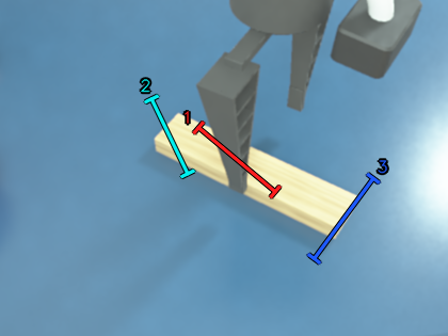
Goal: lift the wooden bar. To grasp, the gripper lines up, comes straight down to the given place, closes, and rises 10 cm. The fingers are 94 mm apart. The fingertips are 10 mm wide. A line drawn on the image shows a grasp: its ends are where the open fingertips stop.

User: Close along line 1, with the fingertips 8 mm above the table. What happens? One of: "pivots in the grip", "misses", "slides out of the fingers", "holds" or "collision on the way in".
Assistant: collision on the way in
